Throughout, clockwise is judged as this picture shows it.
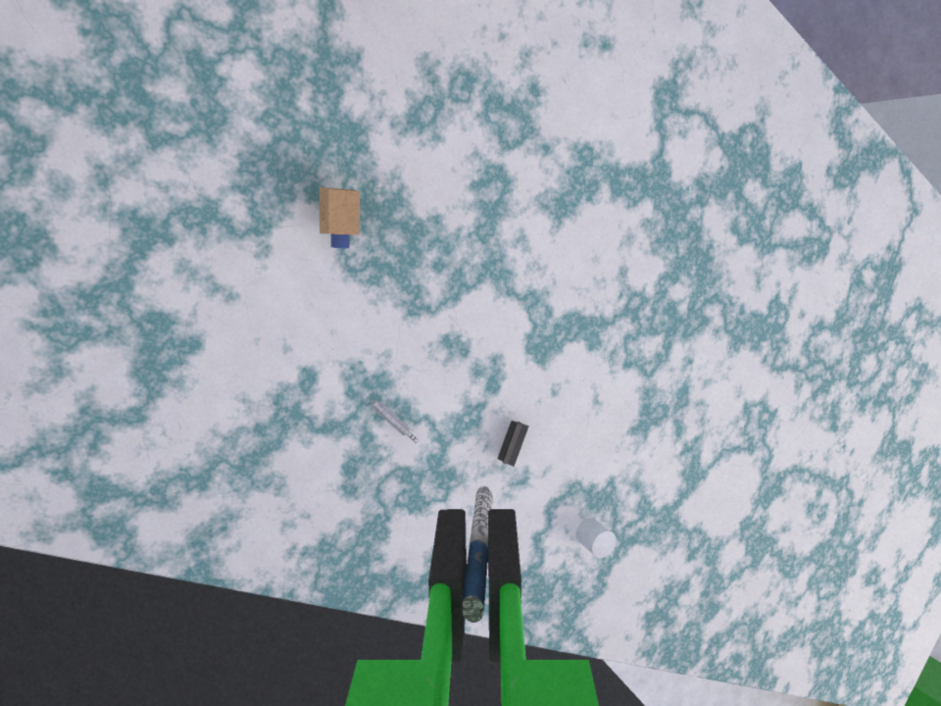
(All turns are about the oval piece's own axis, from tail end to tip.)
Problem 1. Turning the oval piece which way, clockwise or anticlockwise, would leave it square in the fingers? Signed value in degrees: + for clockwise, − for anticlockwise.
7
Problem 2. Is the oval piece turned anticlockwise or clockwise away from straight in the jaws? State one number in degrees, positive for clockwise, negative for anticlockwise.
-7
